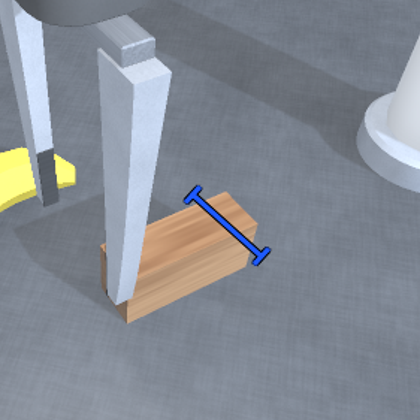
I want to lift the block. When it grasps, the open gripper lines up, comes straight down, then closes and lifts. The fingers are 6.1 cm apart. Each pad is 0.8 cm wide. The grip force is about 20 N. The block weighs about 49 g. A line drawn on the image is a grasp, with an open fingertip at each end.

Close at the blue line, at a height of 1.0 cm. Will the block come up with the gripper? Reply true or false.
false
